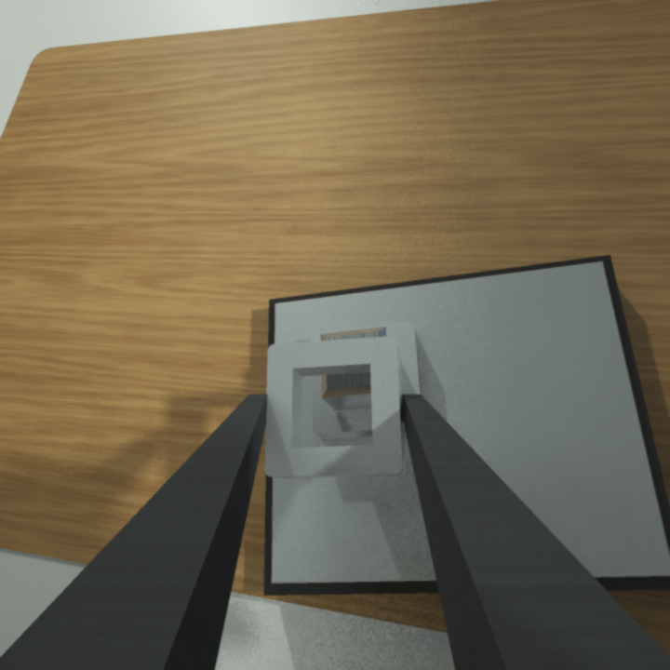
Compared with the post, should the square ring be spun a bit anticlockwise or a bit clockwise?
anticlockwise
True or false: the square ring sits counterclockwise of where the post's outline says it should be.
False.
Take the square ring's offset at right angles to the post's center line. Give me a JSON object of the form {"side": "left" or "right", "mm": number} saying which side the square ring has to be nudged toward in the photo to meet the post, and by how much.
{"side": "right", "mm": 2.5}
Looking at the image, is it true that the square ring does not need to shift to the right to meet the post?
No
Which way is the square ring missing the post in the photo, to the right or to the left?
It's missing it to the left.
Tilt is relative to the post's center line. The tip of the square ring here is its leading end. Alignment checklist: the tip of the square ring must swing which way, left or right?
right
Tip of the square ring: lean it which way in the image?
Right
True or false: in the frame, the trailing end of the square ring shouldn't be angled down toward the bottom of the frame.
True
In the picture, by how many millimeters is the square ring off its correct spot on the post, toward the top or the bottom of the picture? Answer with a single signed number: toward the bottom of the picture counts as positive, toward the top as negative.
+16.1 mm
